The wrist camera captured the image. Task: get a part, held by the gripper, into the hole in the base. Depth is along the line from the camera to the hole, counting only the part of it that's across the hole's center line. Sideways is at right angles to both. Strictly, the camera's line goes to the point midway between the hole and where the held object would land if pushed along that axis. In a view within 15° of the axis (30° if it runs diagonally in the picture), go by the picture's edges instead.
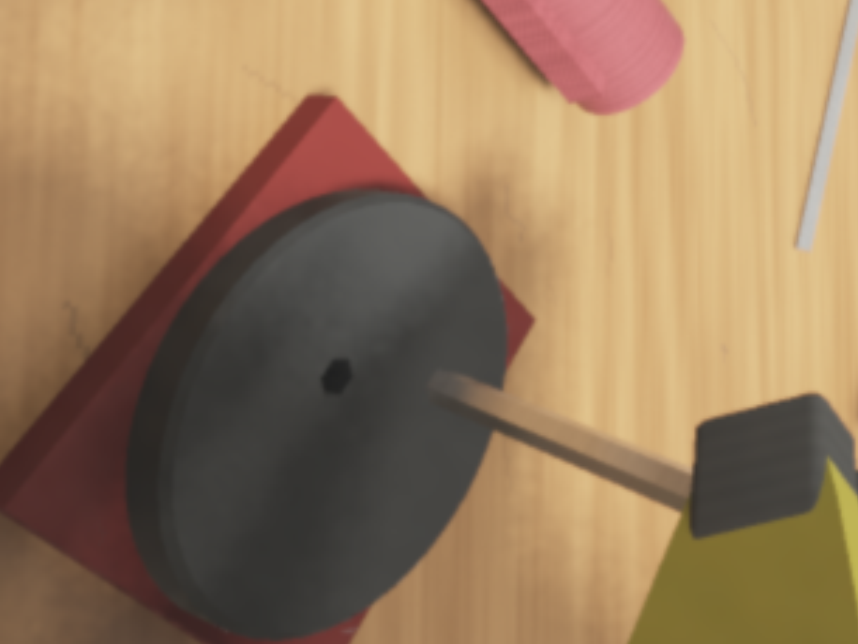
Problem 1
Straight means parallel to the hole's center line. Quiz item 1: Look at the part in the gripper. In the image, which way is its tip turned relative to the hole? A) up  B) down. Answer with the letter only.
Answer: A

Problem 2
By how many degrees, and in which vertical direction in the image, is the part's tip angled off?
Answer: 5° up

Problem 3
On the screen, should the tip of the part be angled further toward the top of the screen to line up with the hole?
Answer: No

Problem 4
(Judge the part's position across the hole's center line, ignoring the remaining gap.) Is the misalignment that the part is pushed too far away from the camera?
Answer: Yes

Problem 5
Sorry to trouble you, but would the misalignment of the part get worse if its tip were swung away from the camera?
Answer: Yes

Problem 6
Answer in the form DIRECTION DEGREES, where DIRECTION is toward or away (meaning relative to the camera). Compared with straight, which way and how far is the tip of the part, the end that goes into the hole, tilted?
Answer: away 9

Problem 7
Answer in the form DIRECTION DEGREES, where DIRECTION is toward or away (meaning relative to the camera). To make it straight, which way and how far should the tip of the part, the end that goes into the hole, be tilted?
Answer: toward 9

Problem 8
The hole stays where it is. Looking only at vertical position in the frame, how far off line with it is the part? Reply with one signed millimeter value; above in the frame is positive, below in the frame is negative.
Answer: +1.5 mm

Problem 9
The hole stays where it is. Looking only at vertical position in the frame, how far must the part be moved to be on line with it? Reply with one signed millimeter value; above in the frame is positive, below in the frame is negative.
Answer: -1.5 mm

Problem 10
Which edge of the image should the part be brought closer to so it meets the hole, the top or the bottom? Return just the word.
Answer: bottom
